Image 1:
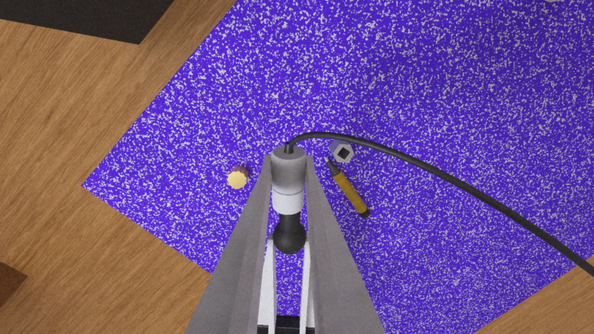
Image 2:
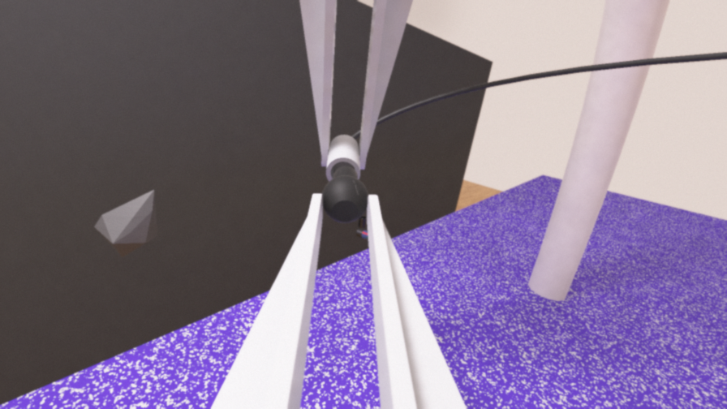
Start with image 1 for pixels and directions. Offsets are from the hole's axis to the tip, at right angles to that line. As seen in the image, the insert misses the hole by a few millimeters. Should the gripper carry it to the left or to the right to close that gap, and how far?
To the left, 1.7 mm

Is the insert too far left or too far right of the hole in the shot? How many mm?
Right, 1.7 mm

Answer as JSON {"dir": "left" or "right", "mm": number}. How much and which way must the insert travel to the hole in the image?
{"dir": "left", "mm": 1.7}
